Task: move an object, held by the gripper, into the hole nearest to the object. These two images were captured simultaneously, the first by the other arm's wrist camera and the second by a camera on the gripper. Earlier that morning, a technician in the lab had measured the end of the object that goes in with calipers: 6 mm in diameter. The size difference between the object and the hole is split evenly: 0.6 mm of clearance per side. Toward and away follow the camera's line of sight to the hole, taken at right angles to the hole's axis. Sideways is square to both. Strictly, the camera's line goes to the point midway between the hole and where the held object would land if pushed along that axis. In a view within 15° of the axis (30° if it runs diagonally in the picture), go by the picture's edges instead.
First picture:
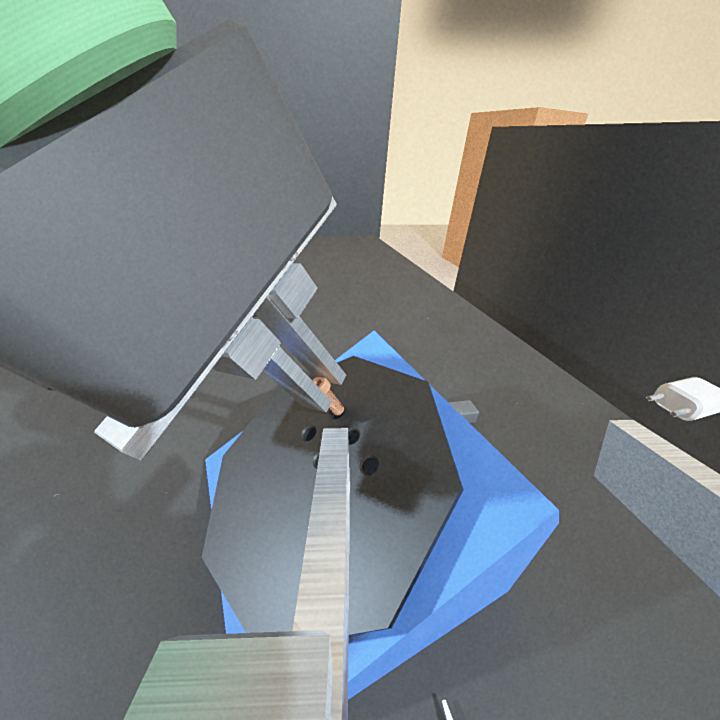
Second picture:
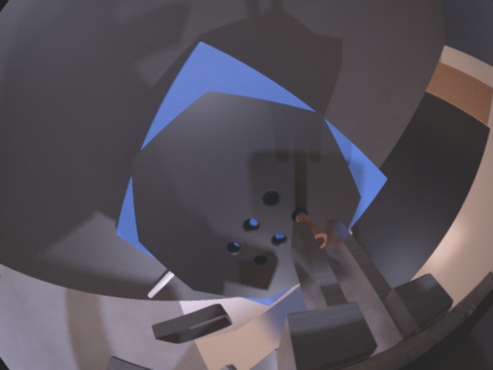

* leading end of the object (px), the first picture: (338, 410)
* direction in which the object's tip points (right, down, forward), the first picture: [0.42, 0.67, 0.61]
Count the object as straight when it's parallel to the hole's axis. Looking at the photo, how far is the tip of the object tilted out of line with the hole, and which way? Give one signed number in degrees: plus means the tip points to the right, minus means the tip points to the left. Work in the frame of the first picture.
-4°
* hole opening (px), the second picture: (299, 215)
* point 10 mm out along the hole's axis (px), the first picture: (326, 401)
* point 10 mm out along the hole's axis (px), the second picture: (305, 225)
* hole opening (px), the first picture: (336, 411)
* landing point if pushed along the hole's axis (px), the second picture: (300, 217)
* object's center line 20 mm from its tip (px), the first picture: (318, 385)
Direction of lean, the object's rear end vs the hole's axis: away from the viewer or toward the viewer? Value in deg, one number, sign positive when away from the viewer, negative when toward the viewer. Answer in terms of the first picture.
4
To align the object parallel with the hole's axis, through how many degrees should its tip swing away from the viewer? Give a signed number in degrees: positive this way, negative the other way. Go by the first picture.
4
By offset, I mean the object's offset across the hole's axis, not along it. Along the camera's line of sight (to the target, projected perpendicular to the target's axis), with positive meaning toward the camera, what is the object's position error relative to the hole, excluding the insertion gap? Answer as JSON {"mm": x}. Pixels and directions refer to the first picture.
{"mm": 1}
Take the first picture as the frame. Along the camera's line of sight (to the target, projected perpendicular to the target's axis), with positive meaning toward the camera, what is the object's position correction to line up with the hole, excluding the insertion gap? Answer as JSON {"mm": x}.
{"mm": -1}
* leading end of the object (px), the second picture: (301, 217)
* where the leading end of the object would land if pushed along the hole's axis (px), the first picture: (339, 411)
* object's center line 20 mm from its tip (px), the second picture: (317, 239)
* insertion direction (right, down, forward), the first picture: [0.42, 0.60, 0.68]
